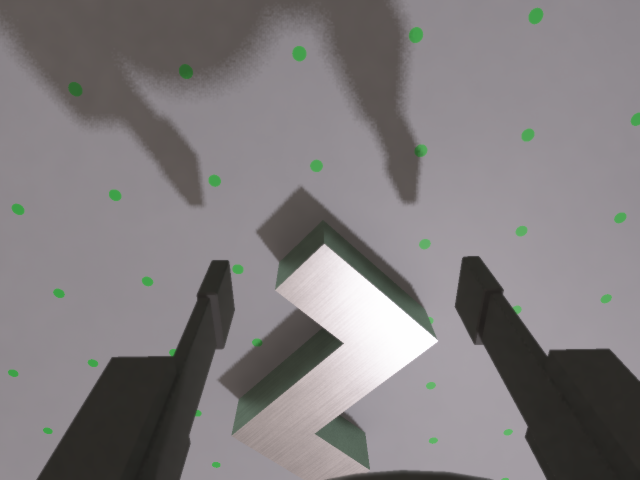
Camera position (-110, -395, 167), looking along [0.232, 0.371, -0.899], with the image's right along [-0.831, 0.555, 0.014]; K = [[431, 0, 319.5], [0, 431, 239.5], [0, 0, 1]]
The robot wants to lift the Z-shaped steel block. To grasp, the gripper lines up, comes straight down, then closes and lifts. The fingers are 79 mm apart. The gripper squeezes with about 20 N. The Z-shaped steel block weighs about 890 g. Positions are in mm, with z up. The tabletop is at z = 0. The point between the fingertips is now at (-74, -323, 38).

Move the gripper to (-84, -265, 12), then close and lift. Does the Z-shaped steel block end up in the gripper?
No

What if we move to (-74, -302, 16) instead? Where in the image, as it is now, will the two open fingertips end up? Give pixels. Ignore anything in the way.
(272, 292) and (463, 289)

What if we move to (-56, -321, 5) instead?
(214, 269) and (398, 266)
